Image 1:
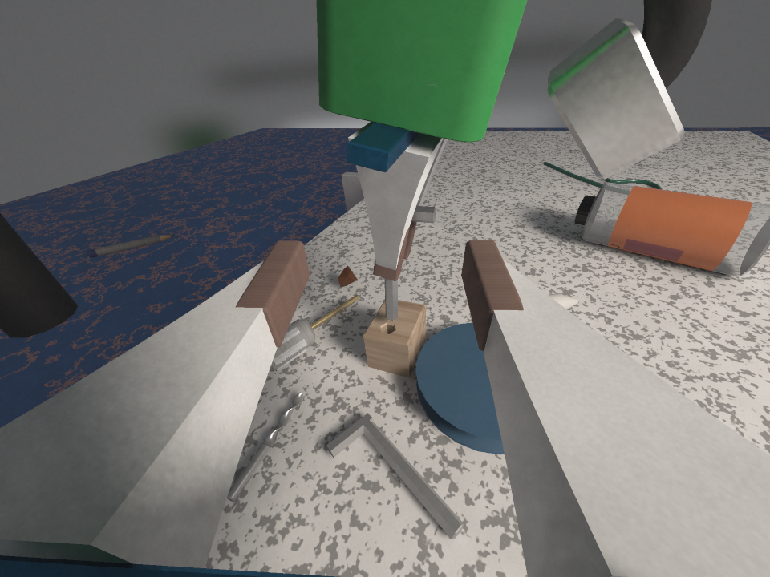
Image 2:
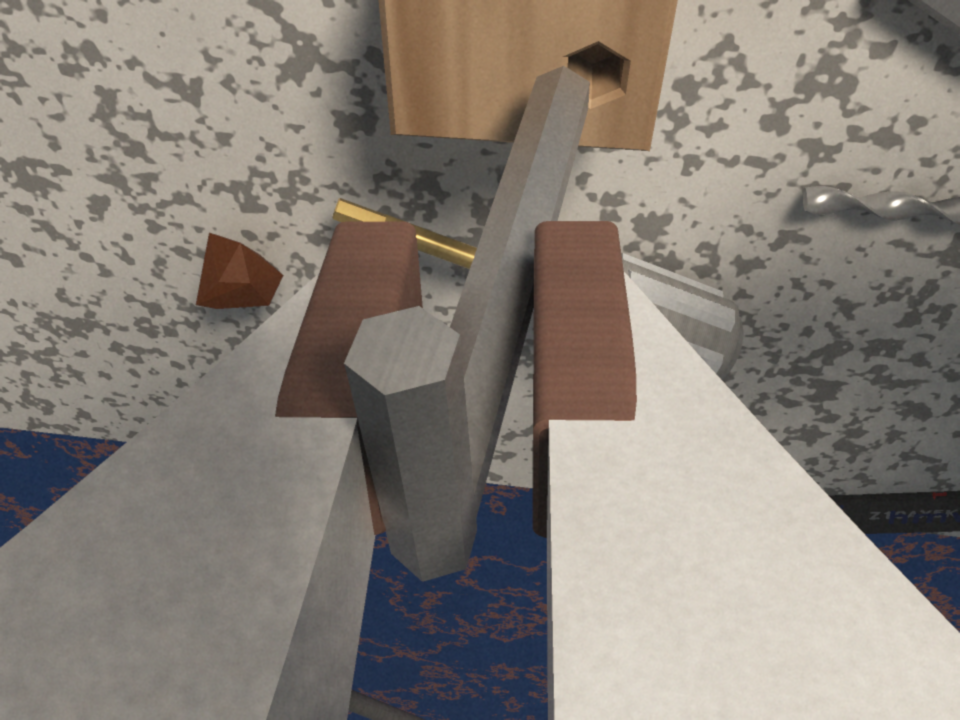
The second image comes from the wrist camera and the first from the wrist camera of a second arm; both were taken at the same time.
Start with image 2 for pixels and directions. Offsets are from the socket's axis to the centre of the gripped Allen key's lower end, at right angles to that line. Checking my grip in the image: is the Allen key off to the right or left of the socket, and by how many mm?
Left, 4.2 mm
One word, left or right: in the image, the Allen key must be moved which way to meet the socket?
right
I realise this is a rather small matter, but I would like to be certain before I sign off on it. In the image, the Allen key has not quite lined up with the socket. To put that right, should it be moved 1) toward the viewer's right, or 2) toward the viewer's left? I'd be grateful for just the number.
1
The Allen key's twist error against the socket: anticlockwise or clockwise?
The twist error is anticlockwise.
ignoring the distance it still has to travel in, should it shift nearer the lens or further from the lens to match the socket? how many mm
further from the lens, 1.6 mm
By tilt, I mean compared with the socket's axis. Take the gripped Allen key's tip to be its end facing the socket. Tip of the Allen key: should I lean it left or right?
Left.
